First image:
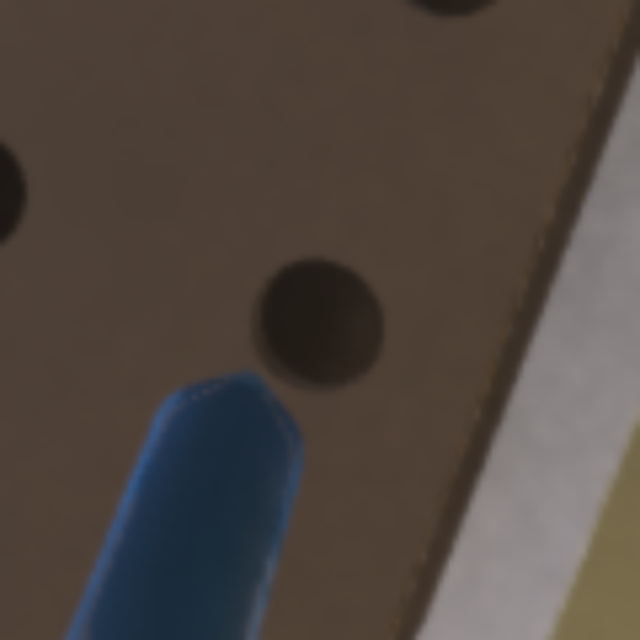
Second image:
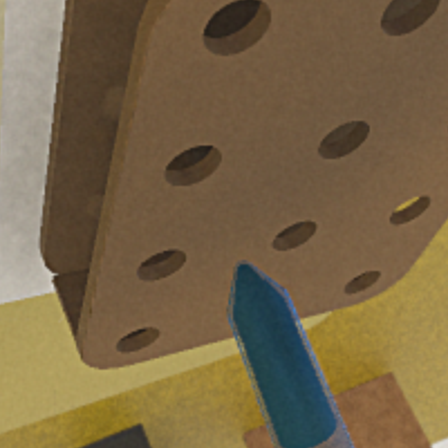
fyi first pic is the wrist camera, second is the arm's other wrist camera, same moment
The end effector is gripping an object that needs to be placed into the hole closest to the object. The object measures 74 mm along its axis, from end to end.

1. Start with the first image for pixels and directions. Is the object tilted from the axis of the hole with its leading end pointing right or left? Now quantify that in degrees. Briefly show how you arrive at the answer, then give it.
Leading end at (247, 387)
30 mm back along its center line: (187, 565)
If it were straight, that would be at (144, 462)
The difference has a component of 41.4 px right
At about 13.08 px/mm, that's 41.4 / 13.08 = 3.2 mm
Its rear end leans asin(3.2 / 30) = 6° that way, so its leading end points left
Answer: left, 6°
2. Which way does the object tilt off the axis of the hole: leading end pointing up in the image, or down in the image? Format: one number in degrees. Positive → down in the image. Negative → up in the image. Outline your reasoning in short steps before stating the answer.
Leading end at (247, 387)
30 mm back along its center line: (187, 565)
If it were straight, that would be at (144, 462)
The difference has a component of 101.8 px down in the image
At about 13.1 px/mm, that's 101.8 / 13.1 = 7.8 mm
Its rear end leans asin(7.8 / 30) = 15° that way, so its leading end points up in the image
Answer: -15
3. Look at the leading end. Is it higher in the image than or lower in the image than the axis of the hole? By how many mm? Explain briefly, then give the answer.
Leading end at (247, 387), hole at (316, 326)
Gap along the axis ≈ 26.5 mm
Pushed straight in, it lands at (316, 336)
Its miss has a component of 9.9 px down in the image
Scale that way ≈ 10.18 px/mm
Offset = 9.9 / 10.18 = 1.0 mm
Answer: lower, 1.0 mm
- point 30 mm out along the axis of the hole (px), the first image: (236, 383)
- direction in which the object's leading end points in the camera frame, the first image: [0.29, -0.39, 0.88]
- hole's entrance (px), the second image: (193, 166)
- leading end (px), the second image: (242, 265)
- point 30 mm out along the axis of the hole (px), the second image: (249, 282)
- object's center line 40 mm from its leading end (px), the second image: (306, 427)
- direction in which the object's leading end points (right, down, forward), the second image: [-0.29, -0.73, 0.62]
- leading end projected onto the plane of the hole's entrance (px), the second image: (192, 163)
